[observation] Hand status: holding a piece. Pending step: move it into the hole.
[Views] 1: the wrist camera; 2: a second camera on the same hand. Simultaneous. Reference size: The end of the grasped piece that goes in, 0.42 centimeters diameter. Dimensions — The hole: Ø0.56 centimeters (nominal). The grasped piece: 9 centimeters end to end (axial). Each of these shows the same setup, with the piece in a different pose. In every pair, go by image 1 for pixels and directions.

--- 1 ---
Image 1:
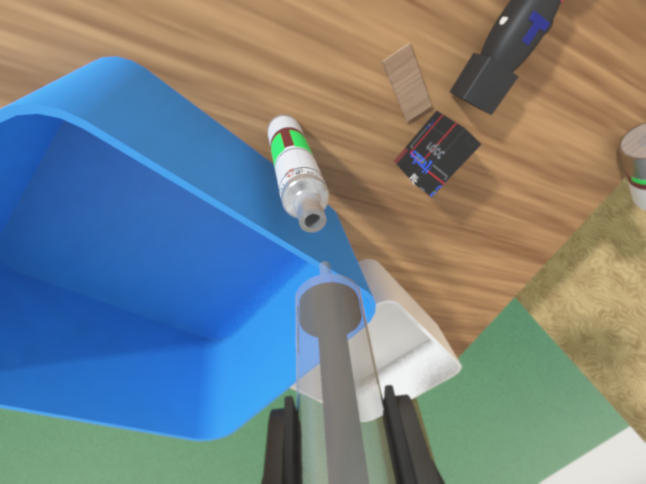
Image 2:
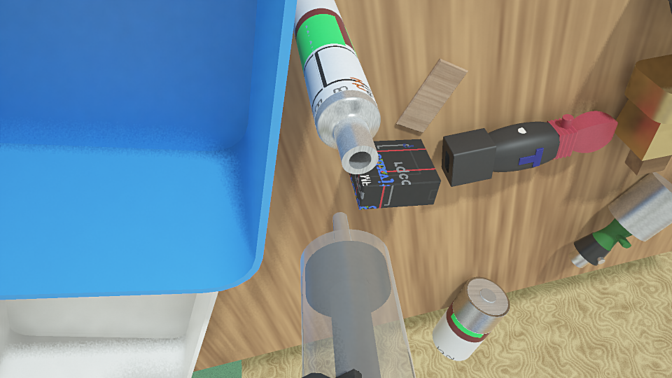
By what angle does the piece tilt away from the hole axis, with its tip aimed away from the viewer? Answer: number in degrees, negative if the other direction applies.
0

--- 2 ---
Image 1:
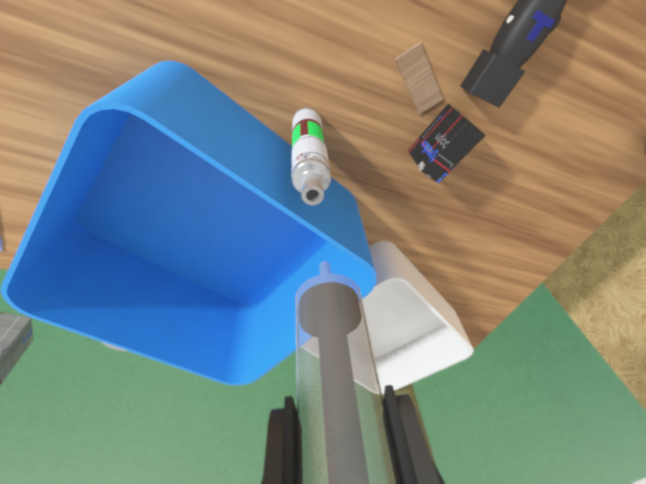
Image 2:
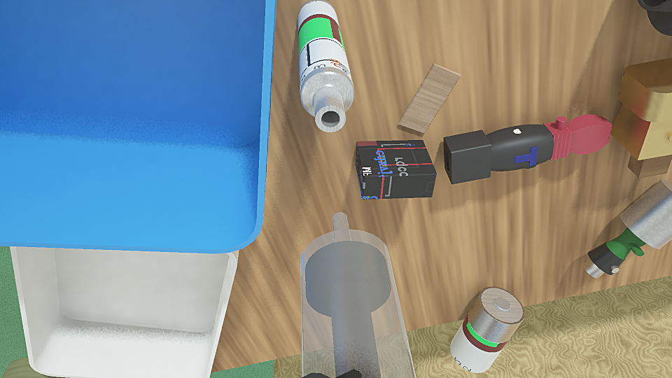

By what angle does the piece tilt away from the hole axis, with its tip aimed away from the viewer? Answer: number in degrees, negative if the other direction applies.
-1

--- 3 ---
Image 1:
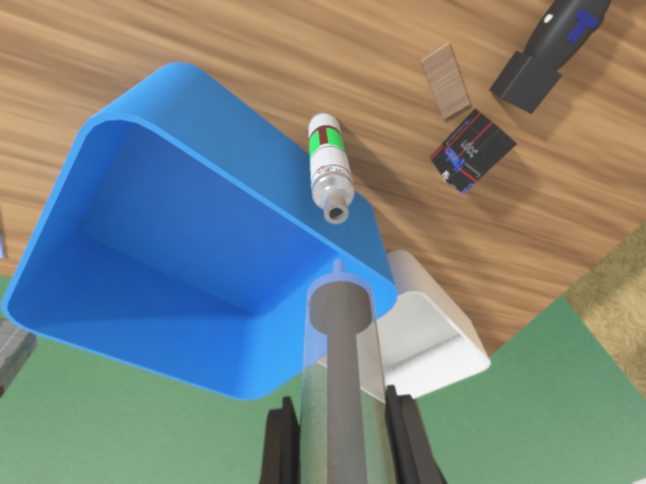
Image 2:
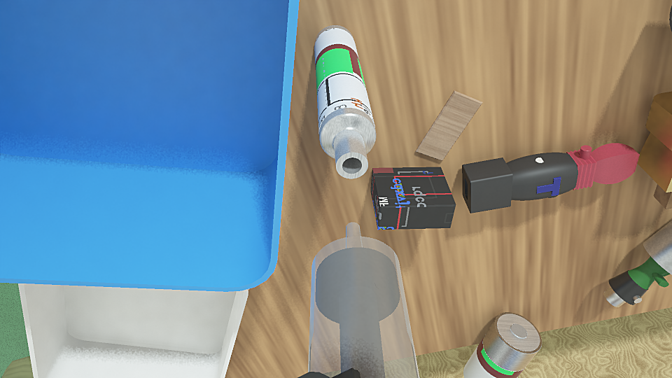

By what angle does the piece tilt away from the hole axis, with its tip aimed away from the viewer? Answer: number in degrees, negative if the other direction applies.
0

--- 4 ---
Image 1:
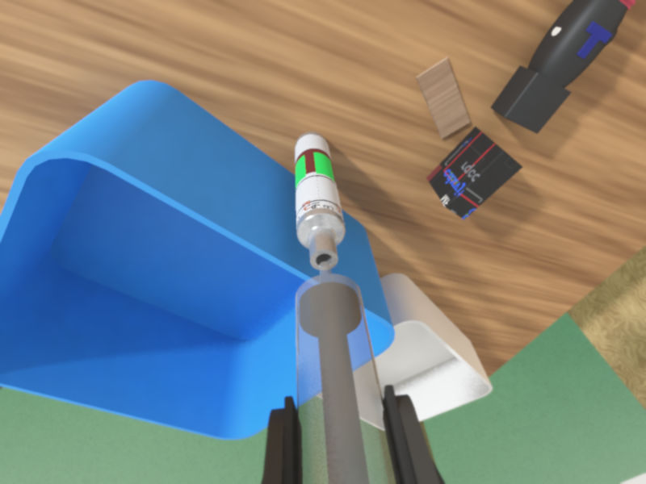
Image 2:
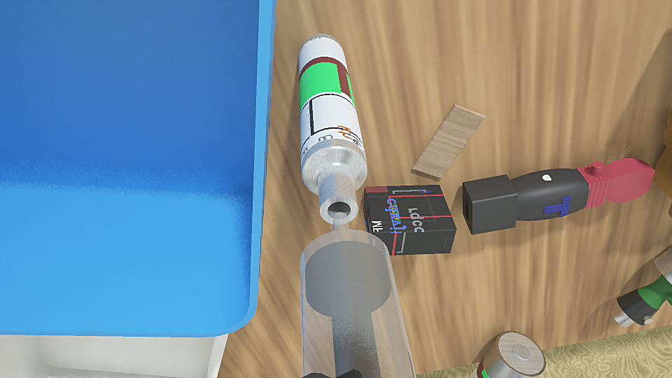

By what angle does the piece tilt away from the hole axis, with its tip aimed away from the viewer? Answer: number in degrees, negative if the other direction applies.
0

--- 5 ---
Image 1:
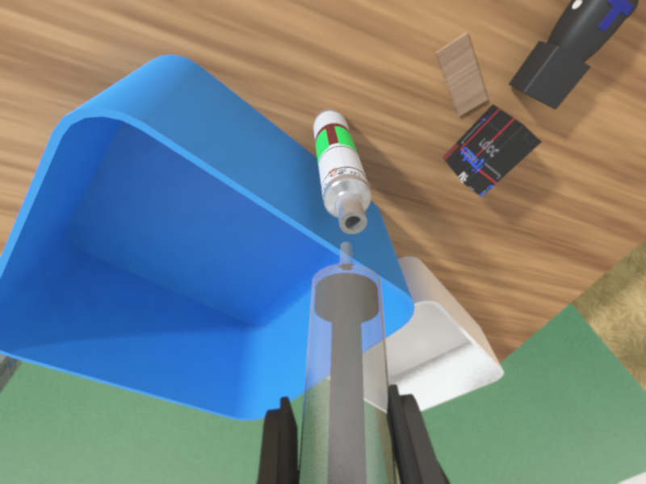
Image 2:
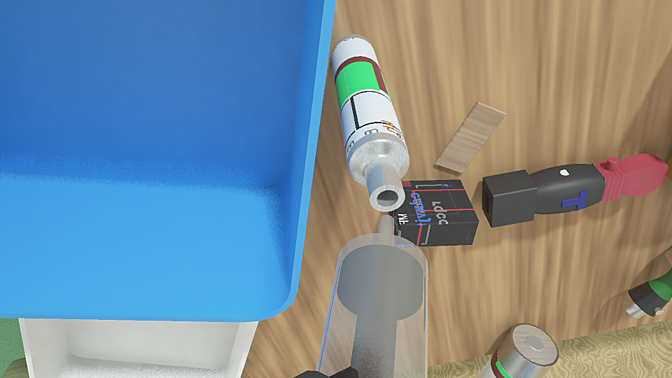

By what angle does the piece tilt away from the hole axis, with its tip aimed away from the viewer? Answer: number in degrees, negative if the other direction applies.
-10

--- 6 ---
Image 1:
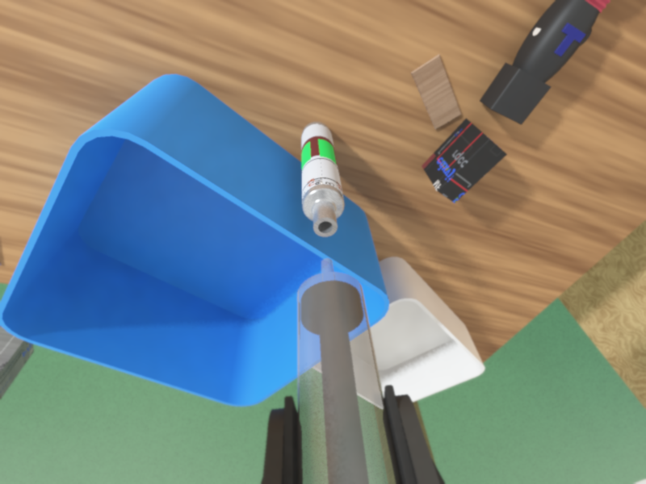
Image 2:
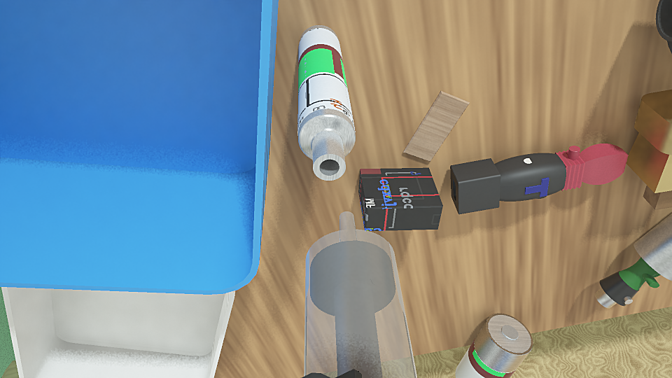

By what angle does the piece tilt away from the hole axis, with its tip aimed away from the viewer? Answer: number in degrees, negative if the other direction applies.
-2
